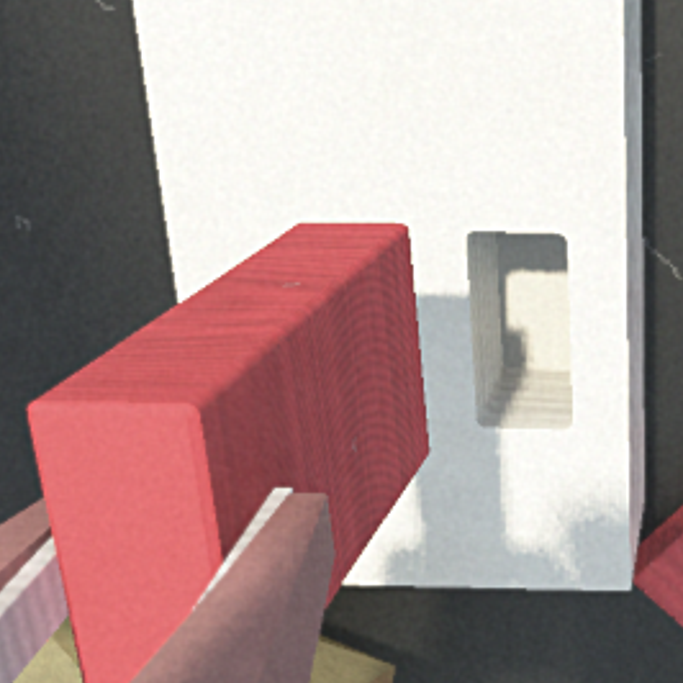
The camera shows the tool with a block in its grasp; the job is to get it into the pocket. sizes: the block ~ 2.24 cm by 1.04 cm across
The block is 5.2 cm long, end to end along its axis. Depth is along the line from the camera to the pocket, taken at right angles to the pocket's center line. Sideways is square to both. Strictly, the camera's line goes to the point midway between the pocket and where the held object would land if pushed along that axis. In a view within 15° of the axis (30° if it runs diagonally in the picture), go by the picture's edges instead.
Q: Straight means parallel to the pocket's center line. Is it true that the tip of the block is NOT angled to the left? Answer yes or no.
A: yes

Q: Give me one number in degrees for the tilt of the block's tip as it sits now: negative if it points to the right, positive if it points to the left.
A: -3.4°

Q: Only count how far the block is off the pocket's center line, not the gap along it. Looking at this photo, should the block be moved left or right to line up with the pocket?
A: It should be moved right.

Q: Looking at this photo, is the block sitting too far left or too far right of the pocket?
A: It's sitting too far left.

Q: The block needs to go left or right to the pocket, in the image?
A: Right

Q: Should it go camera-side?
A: No.

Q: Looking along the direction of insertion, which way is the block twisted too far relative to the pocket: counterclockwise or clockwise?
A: counterclockwise

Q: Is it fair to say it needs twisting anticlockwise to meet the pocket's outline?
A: No
